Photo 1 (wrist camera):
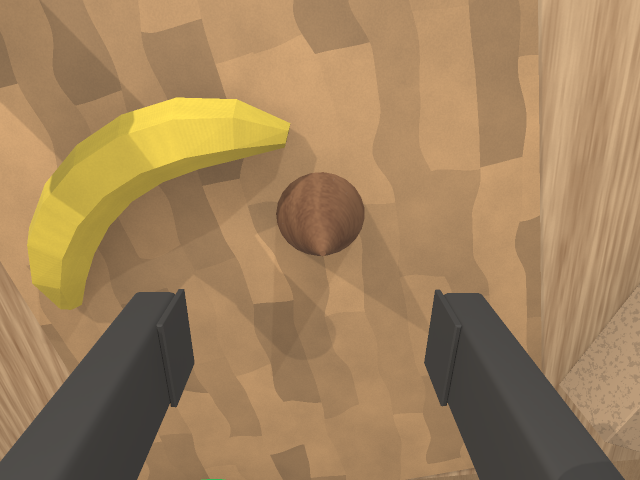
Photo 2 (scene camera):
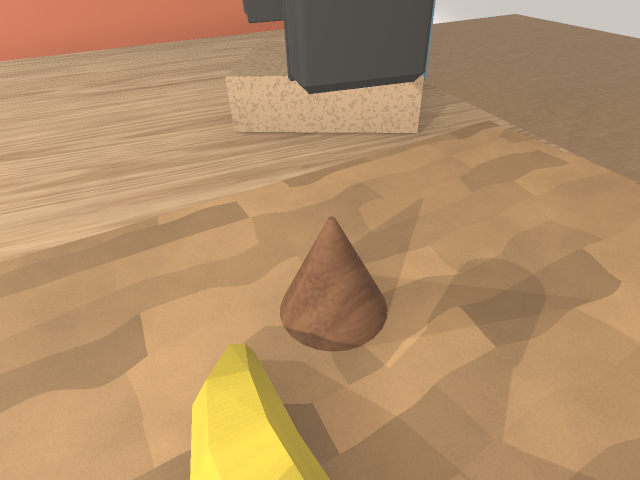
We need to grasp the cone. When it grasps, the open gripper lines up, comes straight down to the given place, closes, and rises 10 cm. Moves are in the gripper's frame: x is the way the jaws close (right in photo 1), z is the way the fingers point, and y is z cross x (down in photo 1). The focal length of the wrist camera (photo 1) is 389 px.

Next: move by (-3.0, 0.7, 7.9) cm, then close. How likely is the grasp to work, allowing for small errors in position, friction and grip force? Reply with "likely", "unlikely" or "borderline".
unlikely
